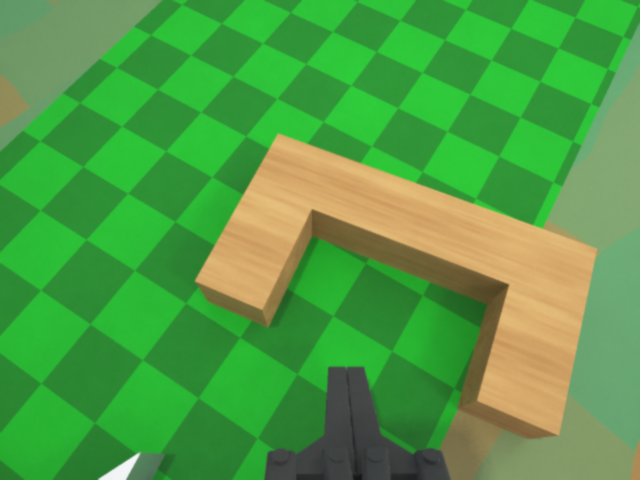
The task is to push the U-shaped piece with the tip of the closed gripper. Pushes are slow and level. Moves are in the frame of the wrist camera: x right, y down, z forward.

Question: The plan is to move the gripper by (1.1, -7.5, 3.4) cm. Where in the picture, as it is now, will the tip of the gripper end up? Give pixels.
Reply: (366, 189)

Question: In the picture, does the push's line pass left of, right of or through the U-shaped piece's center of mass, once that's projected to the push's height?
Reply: Left of it

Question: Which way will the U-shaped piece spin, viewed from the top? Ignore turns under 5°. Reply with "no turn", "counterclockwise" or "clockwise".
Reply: clockwise

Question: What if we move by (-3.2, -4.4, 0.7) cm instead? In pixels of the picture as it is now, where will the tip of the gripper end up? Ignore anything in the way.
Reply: (258, 263)

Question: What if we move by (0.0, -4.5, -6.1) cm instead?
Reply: (359, 276)

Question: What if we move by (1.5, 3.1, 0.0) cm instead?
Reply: (387, 476)

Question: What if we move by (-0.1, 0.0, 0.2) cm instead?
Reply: (341, 387)

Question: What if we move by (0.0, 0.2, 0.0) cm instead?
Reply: (345, 394)

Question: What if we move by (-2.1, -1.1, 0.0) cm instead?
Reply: (285, 359)

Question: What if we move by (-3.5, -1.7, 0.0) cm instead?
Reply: (247, 341)
